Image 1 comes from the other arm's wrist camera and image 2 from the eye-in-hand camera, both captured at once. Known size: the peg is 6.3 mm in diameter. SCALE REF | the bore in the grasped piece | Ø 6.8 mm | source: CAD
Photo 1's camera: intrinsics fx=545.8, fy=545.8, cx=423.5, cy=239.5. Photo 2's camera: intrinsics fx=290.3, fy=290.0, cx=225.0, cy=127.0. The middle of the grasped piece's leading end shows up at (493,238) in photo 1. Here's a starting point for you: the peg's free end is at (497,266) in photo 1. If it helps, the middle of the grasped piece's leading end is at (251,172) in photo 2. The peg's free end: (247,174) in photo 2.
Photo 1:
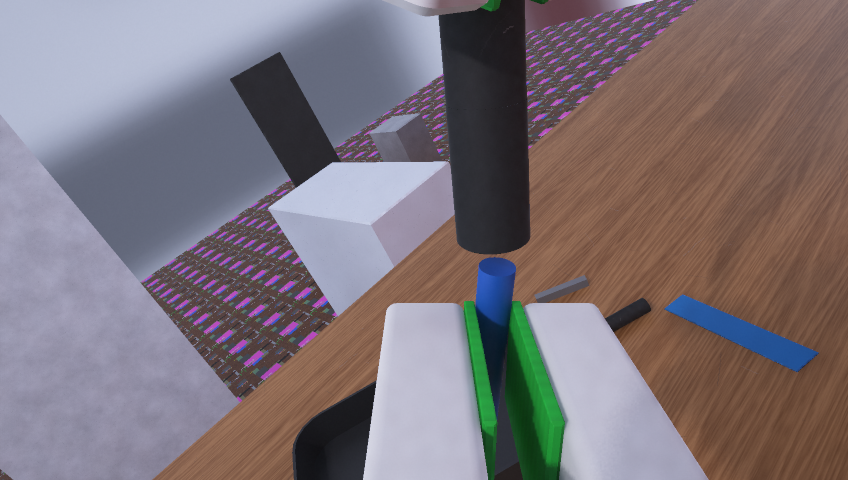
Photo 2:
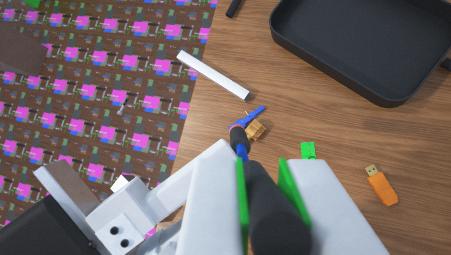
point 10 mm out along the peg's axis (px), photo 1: (503,213)
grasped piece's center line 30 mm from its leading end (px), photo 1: (483,54)
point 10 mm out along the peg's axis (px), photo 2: (248,181)
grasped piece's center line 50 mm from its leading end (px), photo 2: (263,200)
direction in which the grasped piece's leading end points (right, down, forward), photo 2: [0.02, -0.01, 1.00]
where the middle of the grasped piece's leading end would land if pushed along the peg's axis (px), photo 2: (250,170)
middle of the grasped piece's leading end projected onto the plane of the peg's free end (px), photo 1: (491,257)
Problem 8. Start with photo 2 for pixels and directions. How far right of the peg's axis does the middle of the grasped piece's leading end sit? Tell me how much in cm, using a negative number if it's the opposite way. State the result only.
0.24
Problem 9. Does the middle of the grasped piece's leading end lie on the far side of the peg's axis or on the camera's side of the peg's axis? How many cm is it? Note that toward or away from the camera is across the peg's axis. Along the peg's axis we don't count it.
camera's side, 0.17 cm
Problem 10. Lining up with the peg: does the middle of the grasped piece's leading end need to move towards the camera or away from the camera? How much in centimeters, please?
away, 0.17 cm
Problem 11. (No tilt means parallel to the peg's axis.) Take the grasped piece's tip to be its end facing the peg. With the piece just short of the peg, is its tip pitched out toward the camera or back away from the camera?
Back away from the camera
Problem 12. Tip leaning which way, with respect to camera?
Away from the camera.
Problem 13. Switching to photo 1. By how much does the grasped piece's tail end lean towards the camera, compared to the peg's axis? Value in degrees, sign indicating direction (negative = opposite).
-3
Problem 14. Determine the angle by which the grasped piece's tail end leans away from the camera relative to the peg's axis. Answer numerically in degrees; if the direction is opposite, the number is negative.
3
